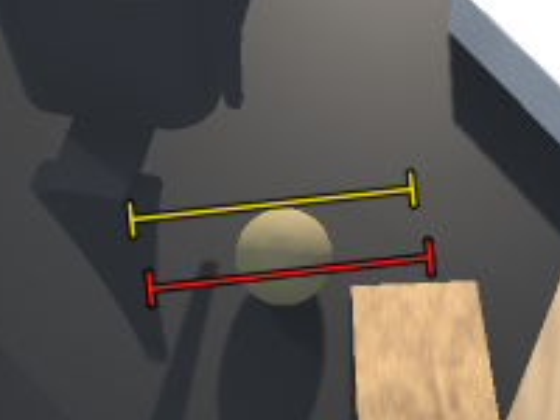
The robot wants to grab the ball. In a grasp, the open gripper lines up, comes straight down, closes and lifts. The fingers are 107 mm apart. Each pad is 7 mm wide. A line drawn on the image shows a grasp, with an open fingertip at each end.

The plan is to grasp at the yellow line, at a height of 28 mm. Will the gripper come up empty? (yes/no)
yes
